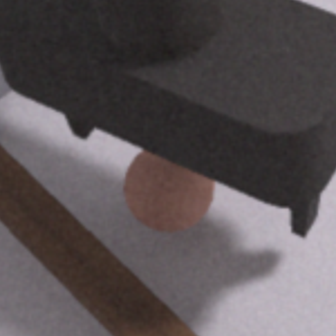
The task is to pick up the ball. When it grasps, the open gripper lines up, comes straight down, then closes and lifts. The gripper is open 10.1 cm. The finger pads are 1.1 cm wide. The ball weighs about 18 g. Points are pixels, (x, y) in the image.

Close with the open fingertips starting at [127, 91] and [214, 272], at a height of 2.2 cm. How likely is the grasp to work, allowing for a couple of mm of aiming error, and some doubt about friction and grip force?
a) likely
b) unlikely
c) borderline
a
